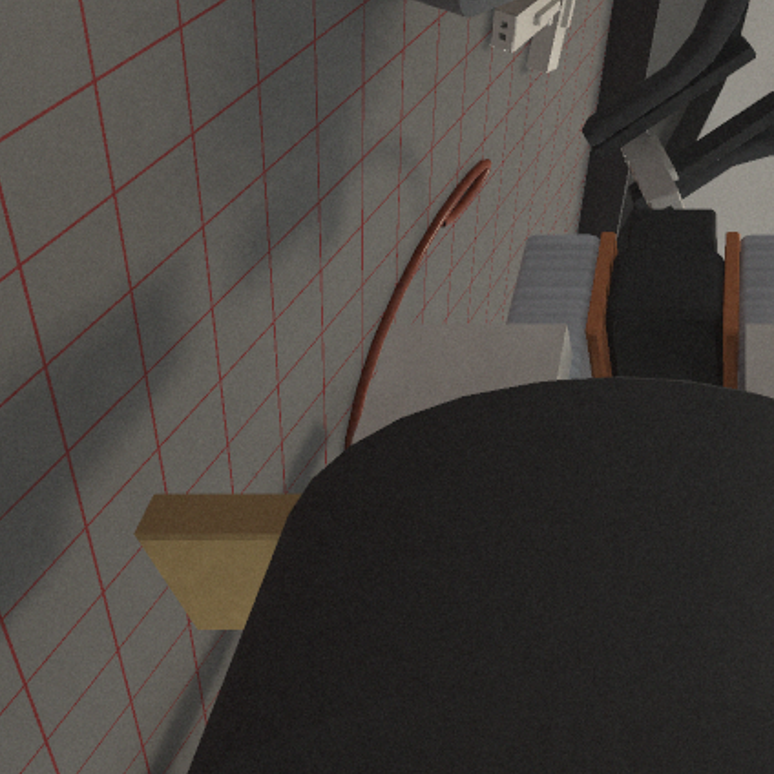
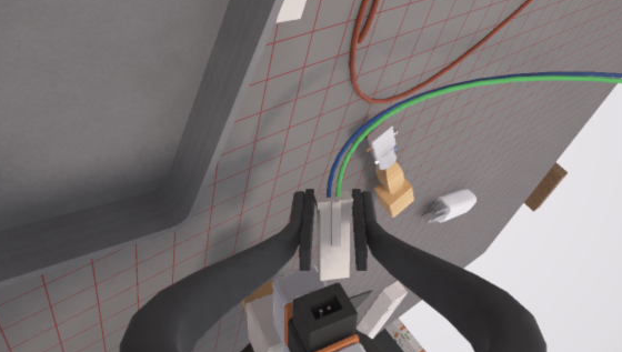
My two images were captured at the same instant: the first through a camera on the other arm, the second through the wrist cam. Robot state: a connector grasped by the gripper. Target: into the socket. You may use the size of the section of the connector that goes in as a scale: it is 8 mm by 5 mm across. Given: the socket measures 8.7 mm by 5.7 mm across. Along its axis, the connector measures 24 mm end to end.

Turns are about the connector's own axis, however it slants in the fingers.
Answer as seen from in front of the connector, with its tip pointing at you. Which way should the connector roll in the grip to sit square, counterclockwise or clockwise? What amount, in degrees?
counterclockwise, 12°
